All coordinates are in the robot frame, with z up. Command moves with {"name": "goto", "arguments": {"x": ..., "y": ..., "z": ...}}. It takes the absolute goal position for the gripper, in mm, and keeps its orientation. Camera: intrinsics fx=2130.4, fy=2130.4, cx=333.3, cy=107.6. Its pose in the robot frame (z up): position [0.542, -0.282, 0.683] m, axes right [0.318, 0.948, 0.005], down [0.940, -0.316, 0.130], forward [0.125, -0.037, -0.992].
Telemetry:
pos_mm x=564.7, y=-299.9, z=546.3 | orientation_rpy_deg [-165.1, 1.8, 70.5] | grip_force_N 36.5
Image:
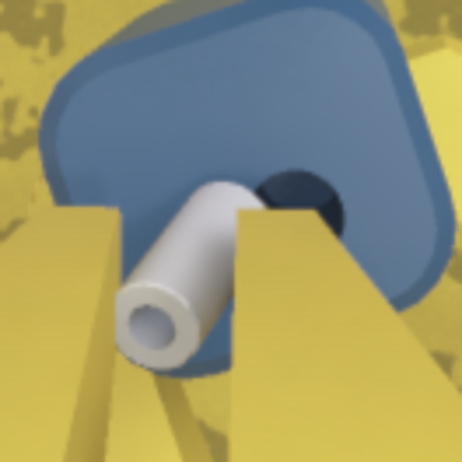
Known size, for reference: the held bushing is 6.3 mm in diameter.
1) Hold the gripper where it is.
{"name": "goto", "arguments": {"x": 564.7, "y": -299.9, "z": 546.3}}

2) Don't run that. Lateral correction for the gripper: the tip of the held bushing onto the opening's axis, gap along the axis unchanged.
{"name": "goto", "arguments": {"x": 566.3, "y": -295.6, "z": 546.3}}

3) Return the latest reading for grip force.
36.5 N
